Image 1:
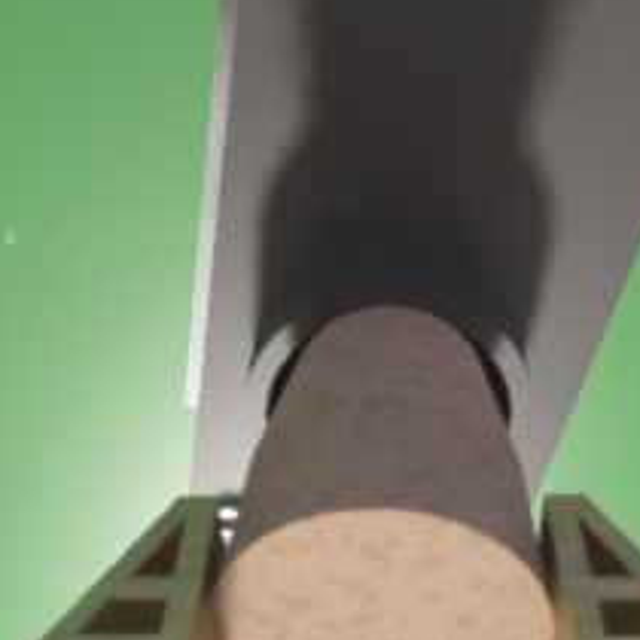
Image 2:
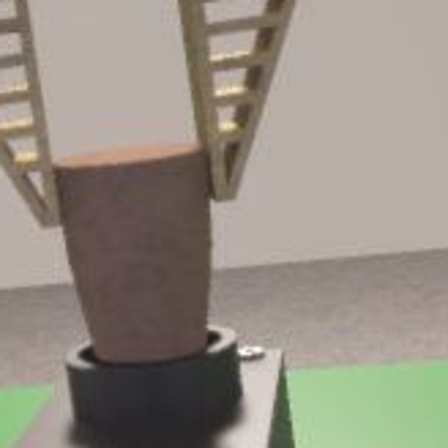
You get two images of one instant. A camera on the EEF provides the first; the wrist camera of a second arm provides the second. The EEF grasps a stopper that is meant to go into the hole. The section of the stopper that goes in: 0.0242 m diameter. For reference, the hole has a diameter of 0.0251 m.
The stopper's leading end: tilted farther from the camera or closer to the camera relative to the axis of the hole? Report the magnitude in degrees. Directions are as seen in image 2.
farther, 1°
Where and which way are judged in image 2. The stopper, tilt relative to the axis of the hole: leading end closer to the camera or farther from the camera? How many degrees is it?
farther, 1°
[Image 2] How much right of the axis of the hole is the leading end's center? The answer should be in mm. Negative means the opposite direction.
0.1
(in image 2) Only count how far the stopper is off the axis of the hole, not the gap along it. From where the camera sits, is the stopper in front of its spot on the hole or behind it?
in front
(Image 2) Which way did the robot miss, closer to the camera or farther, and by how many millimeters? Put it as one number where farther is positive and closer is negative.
-3.8 mm
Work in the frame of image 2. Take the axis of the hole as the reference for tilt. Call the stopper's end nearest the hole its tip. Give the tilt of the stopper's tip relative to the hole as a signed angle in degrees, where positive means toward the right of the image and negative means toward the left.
-2°
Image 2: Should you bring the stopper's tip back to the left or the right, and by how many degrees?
The right, 2°
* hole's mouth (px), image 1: (387,420)
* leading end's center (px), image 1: (388,392)
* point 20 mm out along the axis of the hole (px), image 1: (389,556)
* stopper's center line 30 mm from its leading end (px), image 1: (380,610)
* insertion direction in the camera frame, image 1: [0.03, -0.69, 0.73]
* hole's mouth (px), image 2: (149,345)
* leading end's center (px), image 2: (150,347)
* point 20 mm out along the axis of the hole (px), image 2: (133,231)
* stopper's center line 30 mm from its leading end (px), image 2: (130,172)
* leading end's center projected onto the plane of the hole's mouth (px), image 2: (150,350)
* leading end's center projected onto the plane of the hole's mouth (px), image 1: (388,389)
